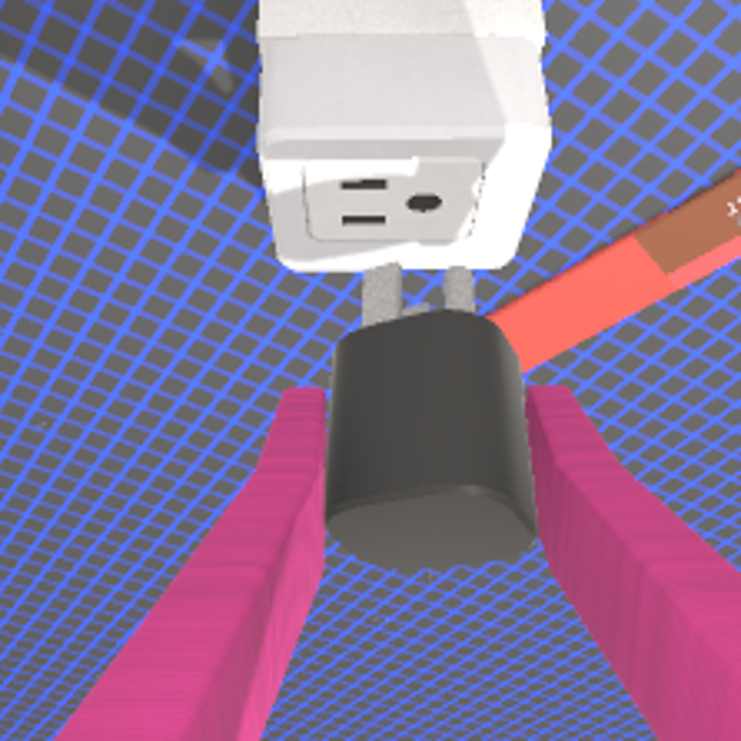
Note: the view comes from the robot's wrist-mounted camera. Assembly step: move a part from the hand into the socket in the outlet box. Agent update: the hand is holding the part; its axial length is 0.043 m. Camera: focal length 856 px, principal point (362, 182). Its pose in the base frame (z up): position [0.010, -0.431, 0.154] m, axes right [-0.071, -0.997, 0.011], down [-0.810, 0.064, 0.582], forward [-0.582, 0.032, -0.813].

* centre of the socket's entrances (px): (391, 203)
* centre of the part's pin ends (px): (425, 280)
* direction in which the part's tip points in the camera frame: [0.04, -0.72, 0.69]
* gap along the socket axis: 15.9 mm
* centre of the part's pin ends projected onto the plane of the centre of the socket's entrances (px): (421, 199)
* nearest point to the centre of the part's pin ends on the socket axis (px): (394, 283)
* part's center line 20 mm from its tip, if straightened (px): (432, 395)

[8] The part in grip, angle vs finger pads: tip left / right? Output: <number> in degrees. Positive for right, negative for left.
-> 3

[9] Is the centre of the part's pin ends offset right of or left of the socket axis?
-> right

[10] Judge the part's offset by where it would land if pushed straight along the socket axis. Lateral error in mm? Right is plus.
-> 5.3 mm

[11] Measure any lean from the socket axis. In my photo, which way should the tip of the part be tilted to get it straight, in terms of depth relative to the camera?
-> Toward the camera

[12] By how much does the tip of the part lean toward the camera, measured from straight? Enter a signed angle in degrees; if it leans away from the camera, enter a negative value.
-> -12°

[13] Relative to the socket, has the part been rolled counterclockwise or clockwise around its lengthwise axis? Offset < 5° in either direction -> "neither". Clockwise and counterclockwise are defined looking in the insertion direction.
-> counterclockwise

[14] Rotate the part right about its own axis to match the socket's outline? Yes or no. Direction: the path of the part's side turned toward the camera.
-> yes

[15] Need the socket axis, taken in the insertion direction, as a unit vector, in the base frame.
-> [0.38, -0.03, -0.92]

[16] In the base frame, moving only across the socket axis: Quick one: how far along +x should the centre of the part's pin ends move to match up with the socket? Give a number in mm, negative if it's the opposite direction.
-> -0.7

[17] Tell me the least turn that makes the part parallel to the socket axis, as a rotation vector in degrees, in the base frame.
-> [2, -12, 1]

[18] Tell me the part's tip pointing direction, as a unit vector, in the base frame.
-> [0.18, -0.06, -0.98]

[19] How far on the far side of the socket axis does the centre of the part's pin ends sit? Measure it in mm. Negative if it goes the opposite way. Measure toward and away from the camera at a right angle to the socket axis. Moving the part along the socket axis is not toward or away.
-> -0.7

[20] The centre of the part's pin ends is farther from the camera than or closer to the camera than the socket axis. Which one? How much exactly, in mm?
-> 0.7 mm closer
